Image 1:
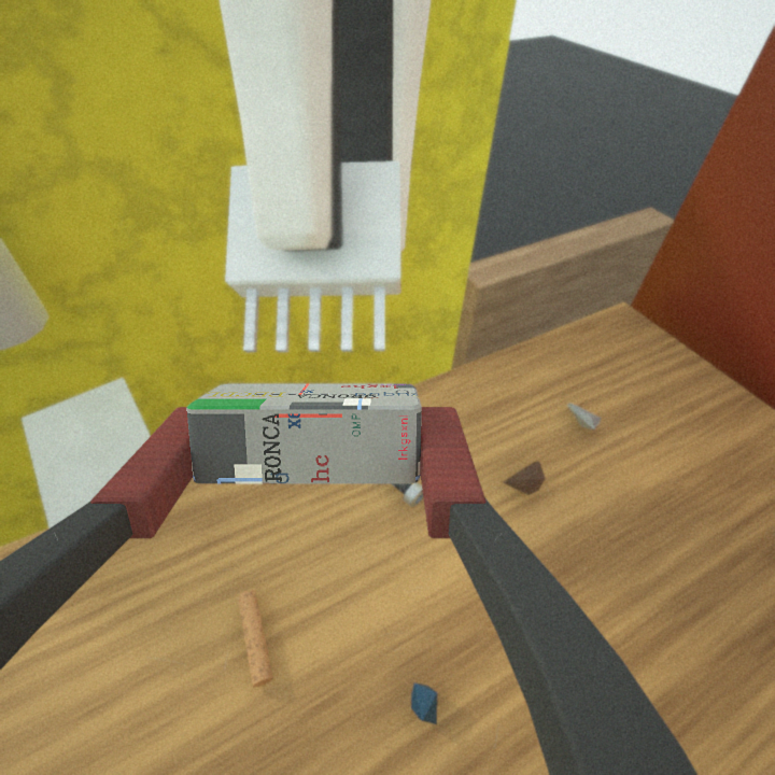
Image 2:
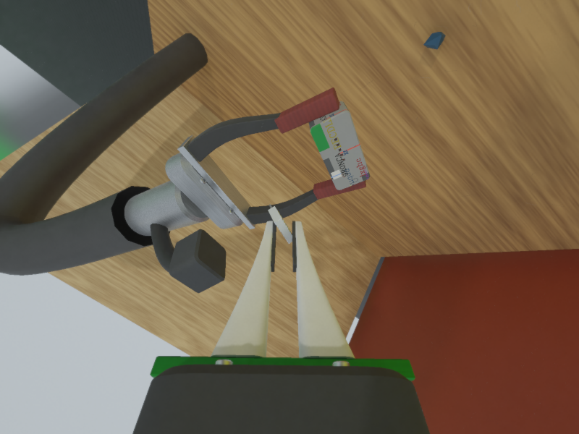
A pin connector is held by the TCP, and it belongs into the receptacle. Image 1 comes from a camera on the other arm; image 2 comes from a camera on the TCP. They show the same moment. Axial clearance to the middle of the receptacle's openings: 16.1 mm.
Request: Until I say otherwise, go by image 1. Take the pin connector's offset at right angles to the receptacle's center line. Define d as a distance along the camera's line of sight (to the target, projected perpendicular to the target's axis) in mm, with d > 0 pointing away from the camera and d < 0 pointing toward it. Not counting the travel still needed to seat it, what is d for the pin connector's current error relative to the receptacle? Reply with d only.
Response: -50.1

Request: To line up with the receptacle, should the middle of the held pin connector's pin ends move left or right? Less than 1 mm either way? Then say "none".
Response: left

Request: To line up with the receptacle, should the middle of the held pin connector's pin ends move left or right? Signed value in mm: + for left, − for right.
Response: 3.4

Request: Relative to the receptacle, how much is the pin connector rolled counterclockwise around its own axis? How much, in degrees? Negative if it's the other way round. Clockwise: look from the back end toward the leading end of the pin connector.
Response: -3

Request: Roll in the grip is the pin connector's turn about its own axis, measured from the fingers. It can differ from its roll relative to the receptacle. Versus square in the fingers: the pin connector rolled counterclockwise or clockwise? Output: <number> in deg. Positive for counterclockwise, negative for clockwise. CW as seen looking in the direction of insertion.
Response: 27

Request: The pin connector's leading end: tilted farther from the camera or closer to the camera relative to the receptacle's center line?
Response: closer

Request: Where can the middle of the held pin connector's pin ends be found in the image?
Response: [314, 350]

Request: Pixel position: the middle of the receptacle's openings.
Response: [291, 393]

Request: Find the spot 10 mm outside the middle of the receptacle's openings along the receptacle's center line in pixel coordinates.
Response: [289, 347]

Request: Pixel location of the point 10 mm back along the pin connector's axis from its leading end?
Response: [316, 262]

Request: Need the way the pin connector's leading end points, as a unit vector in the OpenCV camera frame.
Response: [0.00, 0.99, -0.15]

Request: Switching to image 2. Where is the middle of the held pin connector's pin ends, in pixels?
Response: [275, 212]

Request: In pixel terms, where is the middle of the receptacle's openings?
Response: [340, 150]

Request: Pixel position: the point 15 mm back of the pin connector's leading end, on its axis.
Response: [282, 226]

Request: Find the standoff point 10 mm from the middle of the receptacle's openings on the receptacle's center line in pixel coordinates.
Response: [343, 158]

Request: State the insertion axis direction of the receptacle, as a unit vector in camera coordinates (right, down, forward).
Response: [0.01, -0.69, 0.73]

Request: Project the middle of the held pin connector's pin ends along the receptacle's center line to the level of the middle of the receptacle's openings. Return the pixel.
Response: [276, 196]

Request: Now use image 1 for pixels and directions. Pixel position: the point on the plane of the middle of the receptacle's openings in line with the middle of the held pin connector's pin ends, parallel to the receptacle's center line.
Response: [318, 490]

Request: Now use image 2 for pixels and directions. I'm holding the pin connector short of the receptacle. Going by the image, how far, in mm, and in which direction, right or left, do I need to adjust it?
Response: 41.9 mm, right

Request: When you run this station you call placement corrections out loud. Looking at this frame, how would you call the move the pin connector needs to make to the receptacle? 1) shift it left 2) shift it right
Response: 2
